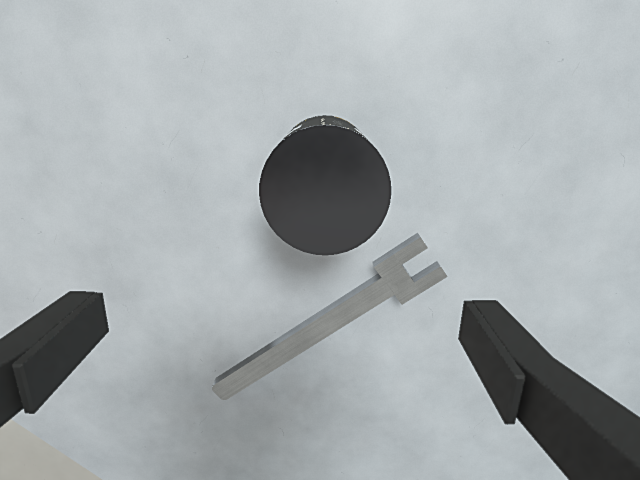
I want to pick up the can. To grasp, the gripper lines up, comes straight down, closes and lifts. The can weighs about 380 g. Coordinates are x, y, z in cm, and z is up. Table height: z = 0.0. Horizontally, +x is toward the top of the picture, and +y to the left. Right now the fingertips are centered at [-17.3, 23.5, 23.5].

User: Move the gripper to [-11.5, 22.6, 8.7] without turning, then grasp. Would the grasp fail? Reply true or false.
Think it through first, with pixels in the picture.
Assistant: Open fingertips: [233, 94] and [407, 97]
Their height above the table: 8.7 cm
Way in: clear.
Between the pads: nothing. They close 0.8 cm to the side of it.
Answer: true
